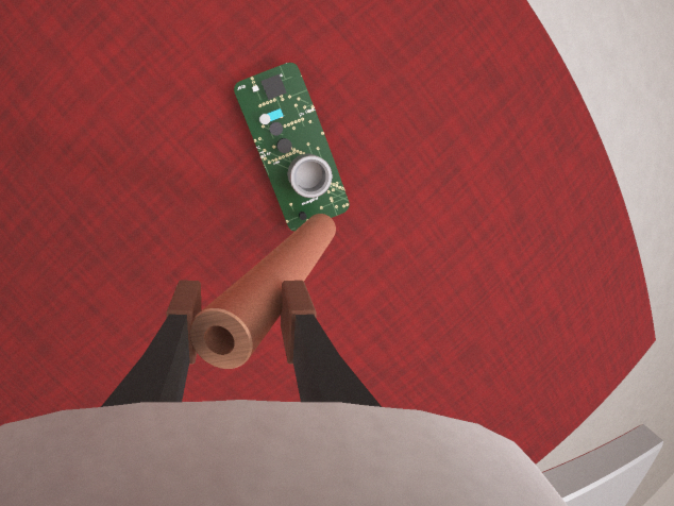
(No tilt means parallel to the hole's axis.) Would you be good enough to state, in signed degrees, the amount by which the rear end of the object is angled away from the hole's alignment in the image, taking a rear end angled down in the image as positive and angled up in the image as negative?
-3°
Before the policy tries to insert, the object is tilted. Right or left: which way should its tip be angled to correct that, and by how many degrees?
Left, 21 degrees
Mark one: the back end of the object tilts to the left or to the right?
left
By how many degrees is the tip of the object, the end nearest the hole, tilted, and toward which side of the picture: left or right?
21° to the right
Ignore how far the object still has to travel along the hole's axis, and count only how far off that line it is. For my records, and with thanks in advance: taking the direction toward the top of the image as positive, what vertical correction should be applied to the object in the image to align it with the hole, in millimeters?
+25.0 mm
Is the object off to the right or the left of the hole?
It's off to the right.
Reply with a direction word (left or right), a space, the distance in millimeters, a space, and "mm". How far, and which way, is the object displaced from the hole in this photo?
right 4.2 mm
